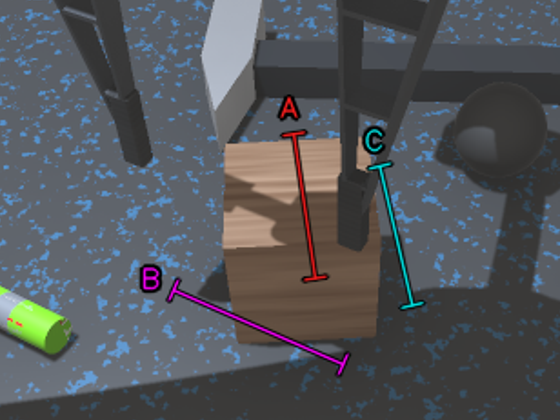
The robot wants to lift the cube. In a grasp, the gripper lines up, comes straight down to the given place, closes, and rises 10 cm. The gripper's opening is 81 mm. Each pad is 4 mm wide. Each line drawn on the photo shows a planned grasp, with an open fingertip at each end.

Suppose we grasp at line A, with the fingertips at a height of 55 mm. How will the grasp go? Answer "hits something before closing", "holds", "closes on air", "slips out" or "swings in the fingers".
holds
